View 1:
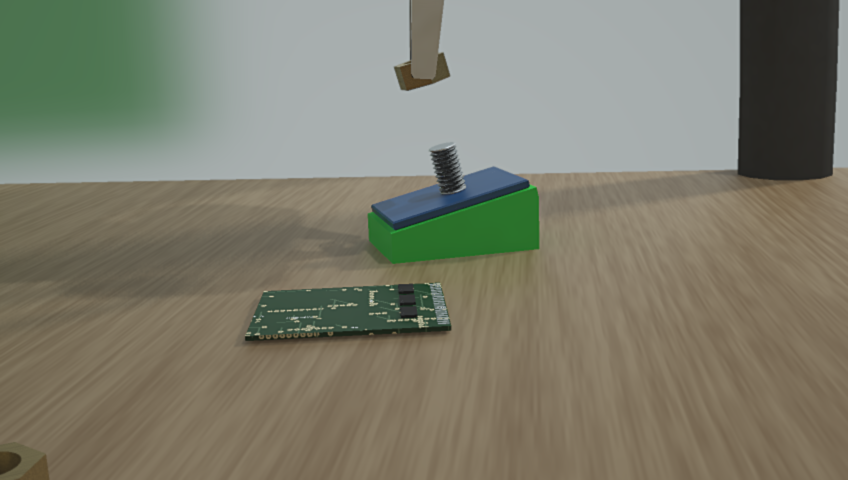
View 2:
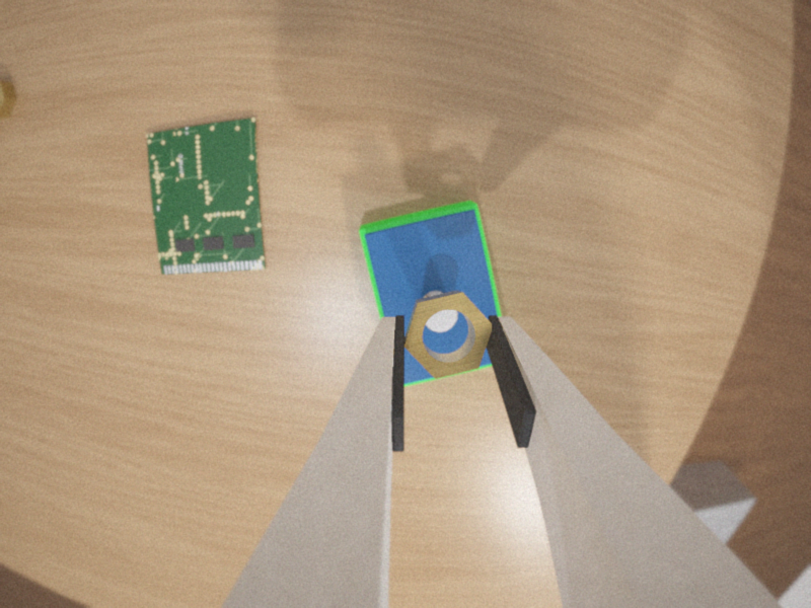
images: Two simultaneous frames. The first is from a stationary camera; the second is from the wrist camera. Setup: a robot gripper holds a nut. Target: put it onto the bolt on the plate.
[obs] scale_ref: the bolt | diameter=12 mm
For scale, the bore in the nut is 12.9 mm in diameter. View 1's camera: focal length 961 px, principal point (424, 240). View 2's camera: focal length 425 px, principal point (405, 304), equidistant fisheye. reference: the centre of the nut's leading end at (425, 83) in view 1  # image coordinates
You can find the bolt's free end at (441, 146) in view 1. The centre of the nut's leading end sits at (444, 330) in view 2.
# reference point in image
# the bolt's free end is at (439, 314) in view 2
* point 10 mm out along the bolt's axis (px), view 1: (436, 123)
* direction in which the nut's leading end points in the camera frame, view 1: [0.29, 0.92, 0.25]
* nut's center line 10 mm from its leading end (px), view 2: (448, 336)
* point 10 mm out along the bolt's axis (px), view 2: (442, 319)
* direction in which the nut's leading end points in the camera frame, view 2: [-0.02, -0.09, 1.00]
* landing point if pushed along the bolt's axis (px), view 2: (437, 314)
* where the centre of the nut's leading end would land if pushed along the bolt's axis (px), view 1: (441, 146)

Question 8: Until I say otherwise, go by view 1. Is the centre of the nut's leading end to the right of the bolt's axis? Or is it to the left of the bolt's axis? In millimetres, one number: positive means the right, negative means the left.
-0.2

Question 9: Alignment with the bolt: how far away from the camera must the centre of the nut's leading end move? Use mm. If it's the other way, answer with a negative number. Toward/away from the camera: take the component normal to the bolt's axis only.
1.0

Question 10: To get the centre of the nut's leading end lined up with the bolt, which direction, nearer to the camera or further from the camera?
further
